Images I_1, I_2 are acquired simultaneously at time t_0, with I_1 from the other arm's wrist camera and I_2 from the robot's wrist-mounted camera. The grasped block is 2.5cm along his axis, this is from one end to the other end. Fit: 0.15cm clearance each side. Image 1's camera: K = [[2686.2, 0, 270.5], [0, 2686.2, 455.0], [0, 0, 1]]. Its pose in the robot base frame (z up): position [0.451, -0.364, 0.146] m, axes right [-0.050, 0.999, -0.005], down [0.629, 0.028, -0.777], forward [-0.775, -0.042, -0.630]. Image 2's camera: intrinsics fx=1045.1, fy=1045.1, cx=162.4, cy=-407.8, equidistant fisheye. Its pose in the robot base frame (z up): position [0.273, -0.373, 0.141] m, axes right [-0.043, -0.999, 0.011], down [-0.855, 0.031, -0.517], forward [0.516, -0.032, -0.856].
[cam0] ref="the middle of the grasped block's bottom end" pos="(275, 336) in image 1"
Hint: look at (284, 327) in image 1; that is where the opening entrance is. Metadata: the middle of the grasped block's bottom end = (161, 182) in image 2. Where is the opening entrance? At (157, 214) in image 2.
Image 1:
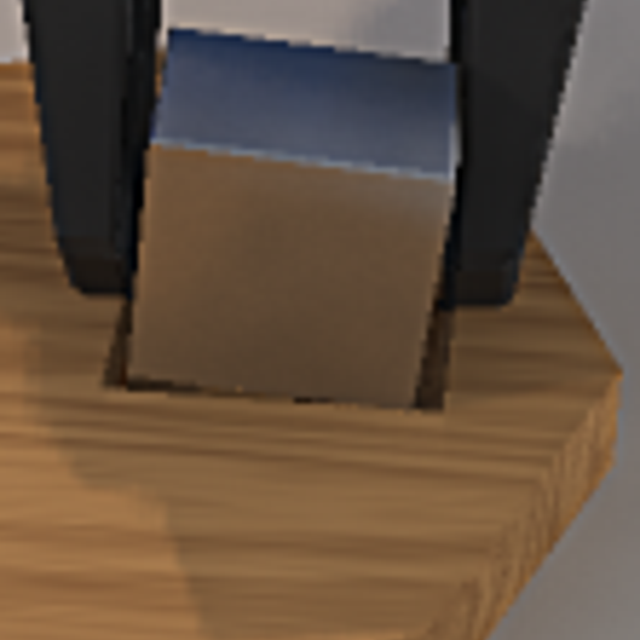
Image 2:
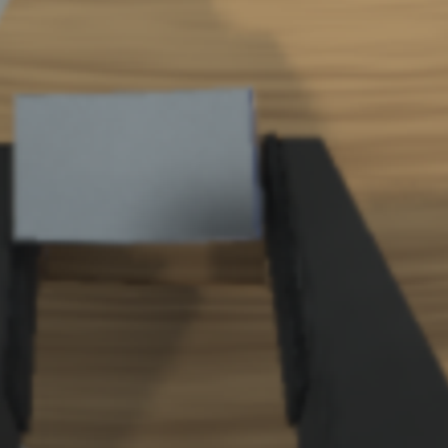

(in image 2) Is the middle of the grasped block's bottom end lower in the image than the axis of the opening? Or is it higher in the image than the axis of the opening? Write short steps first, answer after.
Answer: Leading end at (161, 182), opening at (157, 214)
Gap along the axis ≈ 2.1 mm
Pushed straight in, it lands at (161, 181)
Its miss has a component of 32.3 px toward the top of the picture
Scale that way ≈ 7.99 px/mm
Offset = 32.3 / 7.99 = 4.0 mm
=> higher
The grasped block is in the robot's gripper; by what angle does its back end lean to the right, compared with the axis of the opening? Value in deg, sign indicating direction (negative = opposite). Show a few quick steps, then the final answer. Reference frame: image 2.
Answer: Leading end at (161, 182)
20 mm back along its center line: (139, 170)
If it were straight, that would be at (163, 186)
The difference has a component of 24.1 px to the left
At about 10.14 px/mm, that's 24.1 / 10.14 = 2.4 mm
Its back end leans asin(2.4 / 20) = 7° that way, so its leading end points to the right
=> -7
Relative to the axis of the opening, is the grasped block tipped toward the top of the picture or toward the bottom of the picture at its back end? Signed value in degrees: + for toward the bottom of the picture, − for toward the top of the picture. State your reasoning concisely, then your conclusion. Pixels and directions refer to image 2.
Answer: Leading end at (161, 182)
20 mm back along its center line: (139, 170)
If it were straight, that would be at (163, 186)
The difference has a component of 15.5 px toward the top of the picture
At about 9.62 px/mm, that's 15.5 / 9.62 = 1.6 mm
Its back end leans asin(1.6 / 20) = 5° that way, so its leading end points toward the bottom of the picture
=> -5
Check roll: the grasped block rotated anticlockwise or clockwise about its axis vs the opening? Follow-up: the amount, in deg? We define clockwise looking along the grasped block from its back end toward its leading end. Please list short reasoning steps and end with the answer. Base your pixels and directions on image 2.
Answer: Across its leading end, its midline runs from (159, 120) to (162, 243)
Matched to the opening, that would run from (163, 120) to (159, 243)
So it's rolled about 3° anticlockwise
=> anticlockwise, 3 degrees
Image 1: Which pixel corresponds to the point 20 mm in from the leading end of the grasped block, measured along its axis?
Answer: (302, 147)
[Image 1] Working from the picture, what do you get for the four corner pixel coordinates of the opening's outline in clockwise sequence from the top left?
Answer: (148, 257), (445, 276), (430, 403), (114, 381)
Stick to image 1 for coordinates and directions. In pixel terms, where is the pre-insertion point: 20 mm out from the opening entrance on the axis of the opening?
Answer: (283, 127)
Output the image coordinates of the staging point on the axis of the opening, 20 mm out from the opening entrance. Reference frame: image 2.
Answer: (159, 223)
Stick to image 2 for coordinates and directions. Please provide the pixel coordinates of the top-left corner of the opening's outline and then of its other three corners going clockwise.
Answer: (49, 137), (269, 142), (267, 286), (43, 280)
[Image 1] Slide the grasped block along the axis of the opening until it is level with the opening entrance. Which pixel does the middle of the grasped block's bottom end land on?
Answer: (275, 355)
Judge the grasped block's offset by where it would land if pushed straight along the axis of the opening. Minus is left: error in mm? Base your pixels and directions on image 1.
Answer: -0.8 mm
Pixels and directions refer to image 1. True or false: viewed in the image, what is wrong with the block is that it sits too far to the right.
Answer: False
